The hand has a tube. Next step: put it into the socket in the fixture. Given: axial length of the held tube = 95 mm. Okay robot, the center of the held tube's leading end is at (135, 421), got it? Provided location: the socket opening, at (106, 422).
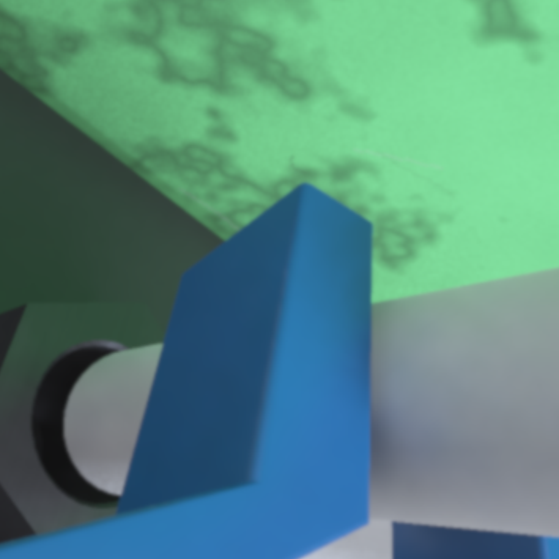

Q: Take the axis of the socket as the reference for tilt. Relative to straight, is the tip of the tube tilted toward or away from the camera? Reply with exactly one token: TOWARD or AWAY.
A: AWAY

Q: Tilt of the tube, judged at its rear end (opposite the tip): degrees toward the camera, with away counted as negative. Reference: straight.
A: 14.9°

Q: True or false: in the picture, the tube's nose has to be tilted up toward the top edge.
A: False

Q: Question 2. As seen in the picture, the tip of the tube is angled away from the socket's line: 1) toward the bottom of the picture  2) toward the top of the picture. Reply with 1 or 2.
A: 2

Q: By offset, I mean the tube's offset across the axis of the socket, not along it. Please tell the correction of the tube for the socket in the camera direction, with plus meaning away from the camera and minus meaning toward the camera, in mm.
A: -0.7 mm

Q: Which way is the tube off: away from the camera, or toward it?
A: away

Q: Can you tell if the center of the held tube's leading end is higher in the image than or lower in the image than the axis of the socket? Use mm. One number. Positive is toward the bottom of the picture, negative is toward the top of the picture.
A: 0.7

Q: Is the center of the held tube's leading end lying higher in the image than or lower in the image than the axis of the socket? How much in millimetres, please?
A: lower, 0.7 mm
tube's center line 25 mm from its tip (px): (245, 415)
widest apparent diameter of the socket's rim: 159 px
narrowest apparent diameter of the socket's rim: 131 px
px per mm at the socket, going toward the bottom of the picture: 8.0
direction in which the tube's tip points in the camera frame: [-0.66, 0.16, 0.73]
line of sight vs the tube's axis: 25.3°
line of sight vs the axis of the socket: 38.1°
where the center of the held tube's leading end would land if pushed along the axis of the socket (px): (111, 426)
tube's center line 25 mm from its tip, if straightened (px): (288, 388)
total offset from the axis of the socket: 1.0 mm
